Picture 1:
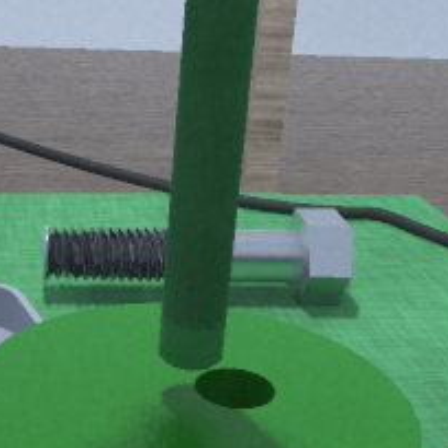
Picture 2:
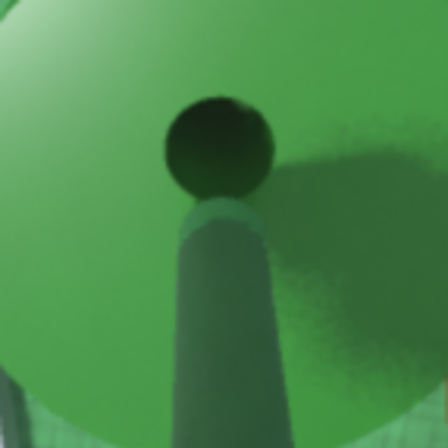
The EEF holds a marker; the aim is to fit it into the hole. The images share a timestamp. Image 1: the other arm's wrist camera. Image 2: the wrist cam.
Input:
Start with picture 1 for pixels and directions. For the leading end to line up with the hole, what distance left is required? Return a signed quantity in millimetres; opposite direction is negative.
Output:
-9.5
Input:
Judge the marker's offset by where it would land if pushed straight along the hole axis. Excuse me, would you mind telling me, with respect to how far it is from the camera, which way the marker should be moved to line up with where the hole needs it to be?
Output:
Farther from the camera
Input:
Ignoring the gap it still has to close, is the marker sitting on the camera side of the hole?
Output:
Yes
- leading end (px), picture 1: [189, 357]
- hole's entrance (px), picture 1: [234, 387]
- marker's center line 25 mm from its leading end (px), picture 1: [200, 240]
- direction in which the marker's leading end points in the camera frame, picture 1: [-0.07, 0.93, 0.35]
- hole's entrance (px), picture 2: [219, 150]
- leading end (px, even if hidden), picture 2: [221, 236]
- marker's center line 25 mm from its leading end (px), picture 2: [225, 307]
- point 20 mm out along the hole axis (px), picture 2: [222, 195]
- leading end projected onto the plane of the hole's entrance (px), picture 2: [220, 217]
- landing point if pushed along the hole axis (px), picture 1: [186, 393]
